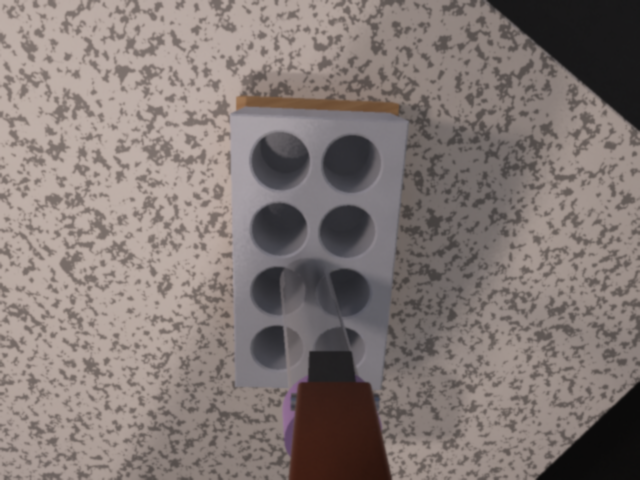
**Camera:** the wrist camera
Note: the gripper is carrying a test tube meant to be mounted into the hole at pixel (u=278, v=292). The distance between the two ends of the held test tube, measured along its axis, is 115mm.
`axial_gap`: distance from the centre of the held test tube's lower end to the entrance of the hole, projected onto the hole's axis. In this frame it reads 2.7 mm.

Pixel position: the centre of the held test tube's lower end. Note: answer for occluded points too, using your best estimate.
(305, 280)
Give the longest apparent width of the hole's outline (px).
54 px
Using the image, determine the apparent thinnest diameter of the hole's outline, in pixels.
48 px
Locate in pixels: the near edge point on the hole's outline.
(280, 267)
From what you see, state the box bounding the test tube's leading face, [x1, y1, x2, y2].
[282, 259, 327, 299]
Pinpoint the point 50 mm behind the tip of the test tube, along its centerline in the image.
(314, 330)
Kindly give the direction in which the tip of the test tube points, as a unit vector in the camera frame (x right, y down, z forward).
[-0.12, -0.40, 0.91]
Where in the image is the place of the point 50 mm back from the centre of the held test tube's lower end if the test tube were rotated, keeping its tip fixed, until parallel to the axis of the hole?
(304, 323)
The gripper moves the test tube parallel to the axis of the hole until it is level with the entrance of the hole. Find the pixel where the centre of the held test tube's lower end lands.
(305, 278)
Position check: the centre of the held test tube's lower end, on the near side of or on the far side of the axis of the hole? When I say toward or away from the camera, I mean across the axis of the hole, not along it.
Near side
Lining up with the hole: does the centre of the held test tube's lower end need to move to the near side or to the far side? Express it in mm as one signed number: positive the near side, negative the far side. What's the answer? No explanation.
-10
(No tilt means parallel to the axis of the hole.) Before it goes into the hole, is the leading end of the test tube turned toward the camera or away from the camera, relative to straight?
toward
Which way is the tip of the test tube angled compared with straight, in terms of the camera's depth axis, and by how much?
Toward the camera, 4.0°
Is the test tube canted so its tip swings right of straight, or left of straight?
Left
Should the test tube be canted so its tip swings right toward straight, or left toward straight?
Right
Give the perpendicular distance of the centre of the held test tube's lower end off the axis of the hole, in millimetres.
18 mm
